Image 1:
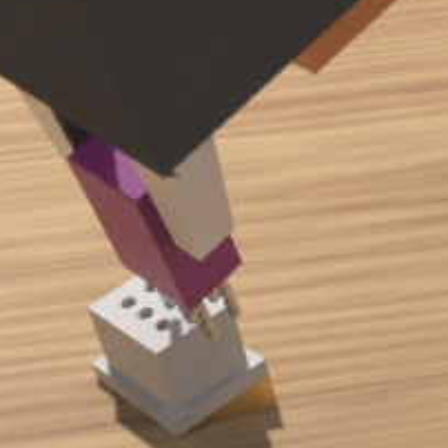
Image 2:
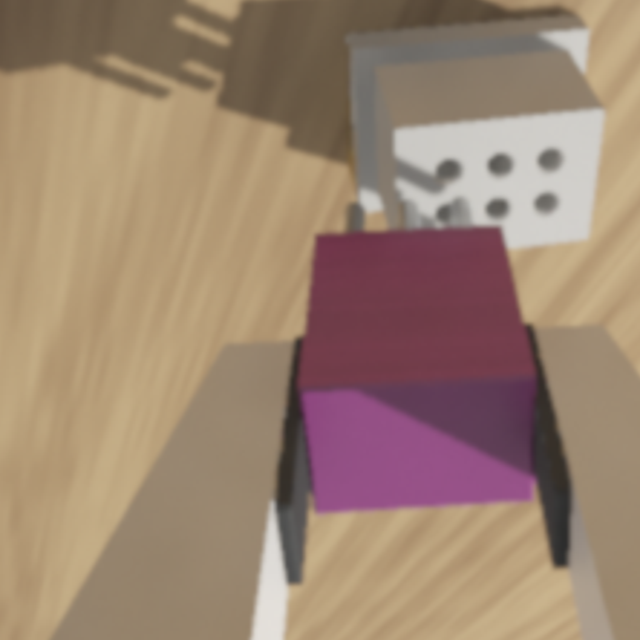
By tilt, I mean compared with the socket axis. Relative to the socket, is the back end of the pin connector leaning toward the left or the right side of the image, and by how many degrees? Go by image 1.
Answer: Toward the left side, 6 degrees
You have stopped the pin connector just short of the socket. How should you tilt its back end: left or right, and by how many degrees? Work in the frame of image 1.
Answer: Right, 6°
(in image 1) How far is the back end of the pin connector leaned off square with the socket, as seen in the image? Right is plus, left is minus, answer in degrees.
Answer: -6°
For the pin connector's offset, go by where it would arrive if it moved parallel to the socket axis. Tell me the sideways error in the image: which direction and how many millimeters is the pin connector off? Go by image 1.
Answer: Right, 6.7 mm
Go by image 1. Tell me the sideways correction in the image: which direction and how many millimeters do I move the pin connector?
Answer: Left, 6.7 mm
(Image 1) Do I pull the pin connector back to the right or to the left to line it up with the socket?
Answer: left
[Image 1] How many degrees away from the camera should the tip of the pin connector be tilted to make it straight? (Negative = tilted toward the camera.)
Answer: -13°
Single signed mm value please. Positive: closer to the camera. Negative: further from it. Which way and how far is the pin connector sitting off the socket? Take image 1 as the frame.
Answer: 7.0
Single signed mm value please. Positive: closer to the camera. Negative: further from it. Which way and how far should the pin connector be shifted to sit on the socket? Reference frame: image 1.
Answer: -7.0
